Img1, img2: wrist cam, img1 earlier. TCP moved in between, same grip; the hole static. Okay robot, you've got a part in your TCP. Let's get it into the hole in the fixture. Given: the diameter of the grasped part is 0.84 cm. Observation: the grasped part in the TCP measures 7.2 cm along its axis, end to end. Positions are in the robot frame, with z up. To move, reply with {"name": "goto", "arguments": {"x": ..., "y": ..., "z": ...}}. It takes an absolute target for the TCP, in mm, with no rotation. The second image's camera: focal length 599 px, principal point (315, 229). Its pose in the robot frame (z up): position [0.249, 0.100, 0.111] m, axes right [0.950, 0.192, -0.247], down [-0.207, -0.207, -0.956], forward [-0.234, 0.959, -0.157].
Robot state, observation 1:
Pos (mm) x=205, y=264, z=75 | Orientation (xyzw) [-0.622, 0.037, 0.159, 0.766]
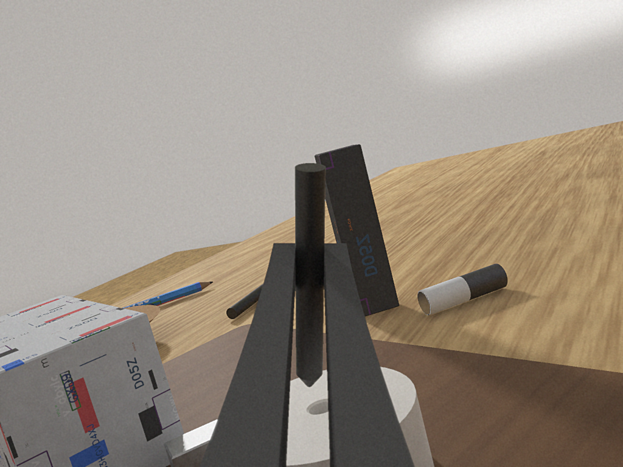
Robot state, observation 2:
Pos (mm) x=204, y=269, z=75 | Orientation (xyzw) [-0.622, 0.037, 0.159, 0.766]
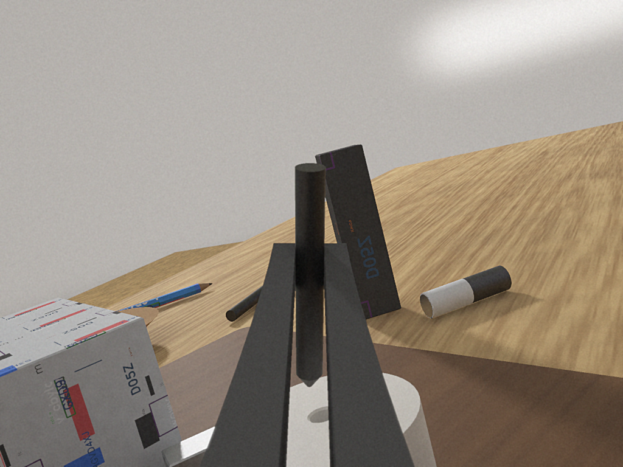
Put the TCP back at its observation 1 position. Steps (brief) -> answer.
Now at x=204, y=269, z=75
Move by x=1, y=-5, z=0
x: 204 + 1 = 205
y: 269 - 5 = 264
z: 75 + 0 = 75
So: {"name": "goto", "arguments": {"x": 205, "y": 264, "z": 75}}
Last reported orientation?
[-0.622, 0.037, 0.159, 0.766]
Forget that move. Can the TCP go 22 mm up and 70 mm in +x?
{"name": "goto", "arguments": {"x": 274, "y": 269, "z": 97}}
